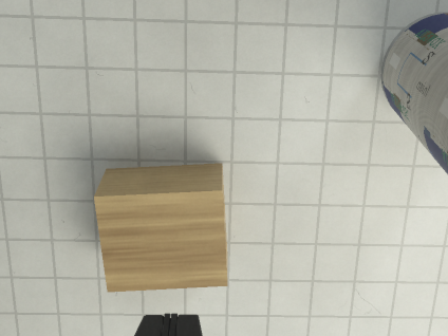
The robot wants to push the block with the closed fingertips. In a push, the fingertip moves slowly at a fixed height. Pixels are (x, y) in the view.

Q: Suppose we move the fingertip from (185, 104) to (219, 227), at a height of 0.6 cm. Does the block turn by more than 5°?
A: Yes
